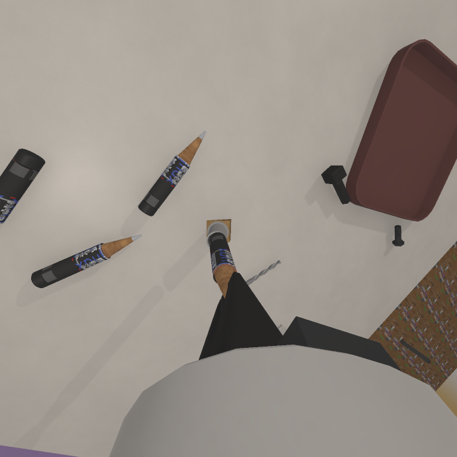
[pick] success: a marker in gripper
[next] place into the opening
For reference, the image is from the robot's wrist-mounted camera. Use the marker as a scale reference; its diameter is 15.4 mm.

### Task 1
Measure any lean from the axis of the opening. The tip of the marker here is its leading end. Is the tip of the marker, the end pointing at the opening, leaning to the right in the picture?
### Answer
No

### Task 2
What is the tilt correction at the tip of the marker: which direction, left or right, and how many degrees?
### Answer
Right, 8°

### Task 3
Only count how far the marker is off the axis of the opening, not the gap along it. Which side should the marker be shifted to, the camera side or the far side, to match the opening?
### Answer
The far side, 4 mm.
